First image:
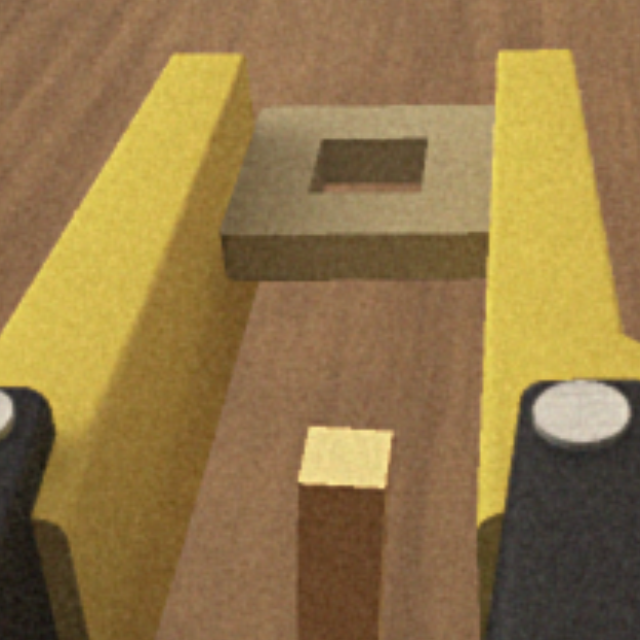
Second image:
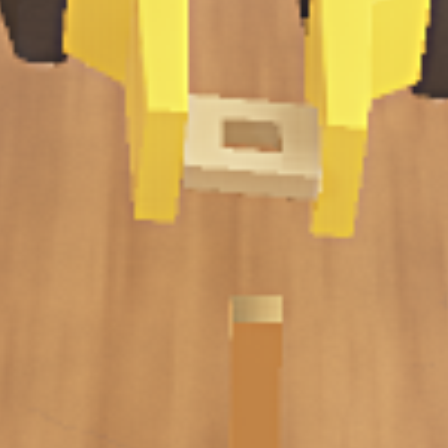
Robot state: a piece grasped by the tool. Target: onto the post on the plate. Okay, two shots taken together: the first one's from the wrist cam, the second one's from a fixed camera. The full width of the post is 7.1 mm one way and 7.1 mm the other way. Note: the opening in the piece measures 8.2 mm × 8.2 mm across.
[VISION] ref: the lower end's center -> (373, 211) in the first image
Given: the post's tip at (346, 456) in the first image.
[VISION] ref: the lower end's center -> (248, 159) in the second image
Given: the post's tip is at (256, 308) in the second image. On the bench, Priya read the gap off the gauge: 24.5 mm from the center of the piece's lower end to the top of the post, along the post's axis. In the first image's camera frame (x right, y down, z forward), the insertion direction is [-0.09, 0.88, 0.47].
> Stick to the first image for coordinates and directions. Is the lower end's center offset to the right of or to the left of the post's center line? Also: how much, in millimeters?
Right, 1.5 mm
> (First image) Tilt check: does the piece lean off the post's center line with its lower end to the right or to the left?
Right
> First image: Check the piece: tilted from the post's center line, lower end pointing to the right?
Yes
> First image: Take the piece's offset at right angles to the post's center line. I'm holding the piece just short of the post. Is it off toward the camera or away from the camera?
It's off toward the camera.
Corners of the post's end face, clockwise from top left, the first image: (309, 426), (392, 431), (385, 488), (298, 482)
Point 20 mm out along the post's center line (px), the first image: (352, 255)
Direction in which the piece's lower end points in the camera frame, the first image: [0.01, 0.88, 0.48]
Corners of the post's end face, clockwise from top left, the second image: (231, 294), (281, 295), (282, 322), (232, 322)
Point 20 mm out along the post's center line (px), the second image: (259, 190)
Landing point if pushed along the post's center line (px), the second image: (245, 306)
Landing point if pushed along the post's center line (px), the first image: (364, 463)
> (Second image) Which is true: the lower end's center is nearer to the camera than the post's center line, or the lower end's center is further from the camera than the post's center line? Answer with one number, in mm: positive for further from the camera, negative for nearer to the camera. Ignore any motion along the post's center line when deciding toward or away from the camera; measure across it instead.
+0.6
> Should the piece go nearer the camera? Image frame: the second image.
Yes
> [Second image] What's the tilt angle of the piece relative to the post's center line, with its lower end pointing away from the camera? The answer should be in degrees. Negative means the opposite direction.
0
